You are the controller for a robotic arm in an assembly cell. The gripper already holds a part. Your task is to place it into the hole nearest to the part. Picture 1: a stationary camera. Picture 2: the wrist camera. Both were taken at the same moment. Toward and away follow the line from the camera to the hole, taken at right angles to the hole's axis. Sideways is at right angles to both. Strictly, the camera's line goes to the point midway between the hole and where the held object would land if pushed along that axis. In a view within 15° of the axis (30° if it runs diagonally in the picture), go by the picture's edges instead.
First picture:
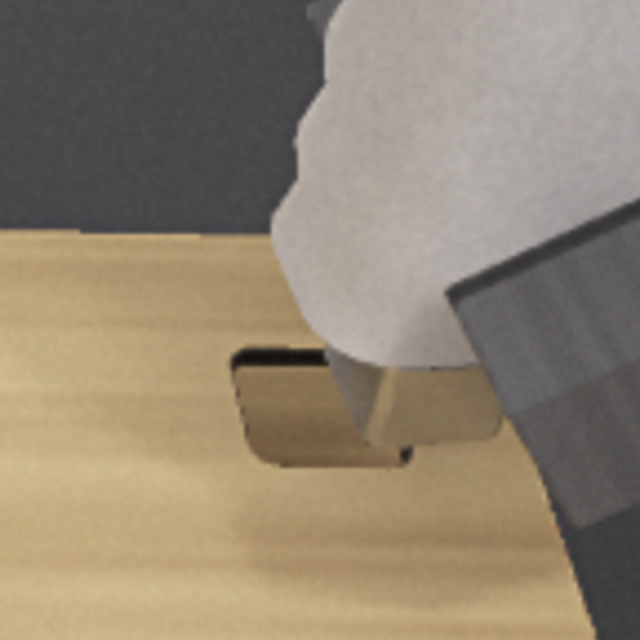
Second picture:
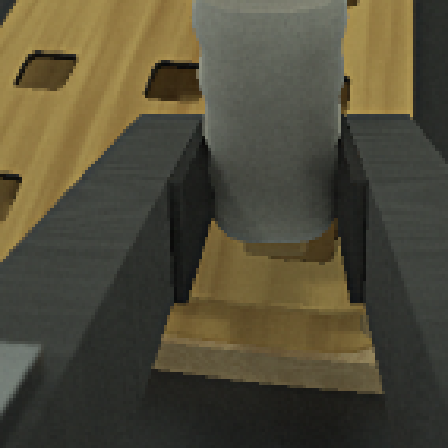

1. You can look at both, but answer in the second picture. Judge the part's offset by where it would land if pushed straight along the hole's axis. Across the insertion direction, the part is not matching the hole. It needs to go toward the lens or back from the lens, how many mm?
Back from the lens, 4.3 mm.

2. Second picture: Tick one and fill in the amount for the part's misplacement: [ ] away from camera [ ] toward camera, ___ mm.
Toward camera, 4.3 mm

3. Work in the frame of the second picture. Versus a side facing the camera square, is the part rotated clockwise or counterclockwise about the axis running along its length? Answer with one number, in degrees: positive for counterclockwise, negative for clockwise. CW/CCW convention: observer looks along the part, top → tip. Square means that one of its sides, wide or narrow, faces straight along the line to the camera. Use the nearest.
-2

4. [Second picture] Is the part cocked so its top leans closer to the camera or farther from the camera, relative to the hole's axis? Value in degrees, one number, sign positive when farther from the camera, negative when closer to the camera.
0

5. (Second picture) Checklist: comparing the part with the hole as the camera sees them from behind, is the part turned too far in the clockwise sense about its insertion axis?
No
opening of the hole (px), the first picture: [319, 406]
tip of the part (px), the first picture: [408, 394]
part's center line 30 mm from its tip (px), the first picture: [514, 103]
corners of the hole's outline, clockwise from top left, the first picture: [228, 349], [380, 351], [414, 466], [256, 463]
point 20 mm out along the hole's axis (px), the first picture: [378, 227]
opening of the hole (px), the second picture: [301, 231]
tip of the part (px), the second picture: [275, 230]
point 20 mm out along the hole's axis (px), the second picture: [302, 157]
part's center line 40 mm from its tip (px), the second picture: [271, 51]
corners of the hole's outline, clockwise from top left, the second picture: [272, 202], [338, 208], [332, 262], [263, 256]
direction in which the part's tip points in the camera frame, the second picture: [0.00, 0.74, 0.68]
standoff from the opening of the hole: 0.60 cm
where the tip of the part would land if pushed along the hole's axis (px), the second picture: [276, 250]
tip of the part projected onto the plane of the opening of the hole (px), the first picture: [390, 445]
